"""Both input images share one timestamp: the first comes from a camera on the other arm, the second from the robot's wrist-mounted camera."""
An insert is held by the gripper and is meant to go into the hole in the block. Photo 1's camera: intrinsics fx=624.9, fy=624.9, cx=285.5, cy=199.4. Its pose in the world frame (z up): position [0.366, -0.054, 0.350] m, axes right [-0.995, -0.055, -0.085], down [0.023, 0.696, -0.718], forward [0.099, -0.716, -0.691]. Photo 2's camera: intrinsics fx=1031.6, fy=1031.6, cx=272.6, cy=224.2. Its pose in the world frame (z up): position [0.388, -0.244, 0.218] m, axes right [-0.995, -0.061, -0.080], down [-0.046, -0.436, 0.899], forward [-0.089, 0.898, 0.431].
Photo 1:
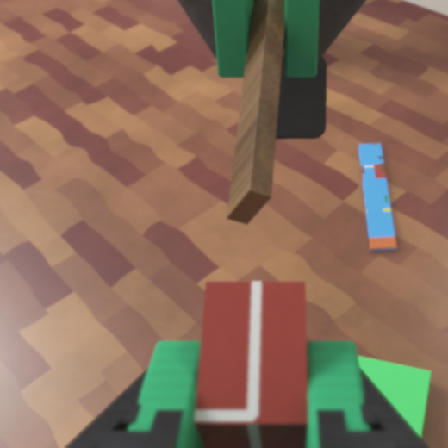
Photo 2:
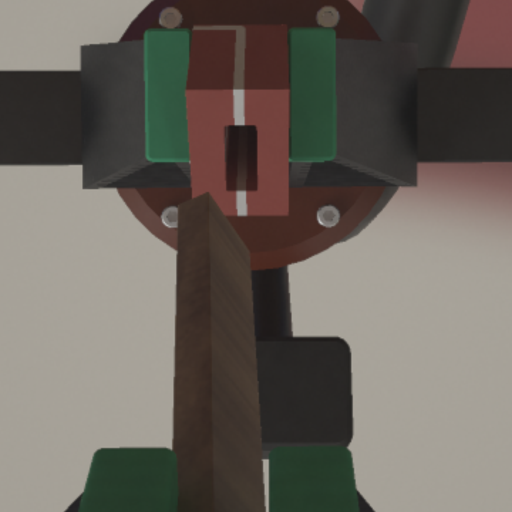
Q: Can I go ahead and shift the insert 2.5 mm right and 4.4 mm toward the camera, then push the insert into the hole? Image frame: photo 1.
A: No. Swing the insert's back end 3° left, pivoting on its tip. Roll it 26° clockwise, as seen from its back end. Then make that move, and guide it straight in.
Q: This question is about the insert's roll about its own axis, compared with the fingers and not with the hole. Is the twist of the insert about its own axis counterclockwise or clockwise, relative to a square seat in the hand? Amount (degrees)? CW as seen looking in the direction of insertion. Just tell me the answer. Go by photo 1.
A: counterclockwise, 26°
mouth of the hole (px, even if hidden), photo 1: (259, 311)
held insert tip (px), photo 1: (248, 208)
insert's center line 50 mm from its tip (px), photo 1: (267, 17)
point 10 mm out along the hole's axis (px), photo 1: (261, 254)
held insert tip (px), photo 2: (214, 229)
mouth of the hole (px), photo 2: (241, 159)
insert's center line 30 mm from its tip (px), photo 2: (218, 421)
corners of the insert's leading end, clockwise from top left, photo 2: (177, 205), (208, 191), (250, 252), (220, 265)
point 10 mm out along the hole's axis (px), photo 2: (239, 200)
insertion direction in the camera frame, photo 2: [-0.01, -0.60, 0.80]
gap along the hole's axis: 21.8 mm
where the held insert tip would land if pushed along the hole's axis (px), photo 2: (220, 133)
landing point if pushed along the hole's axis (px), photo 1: (243, 322)
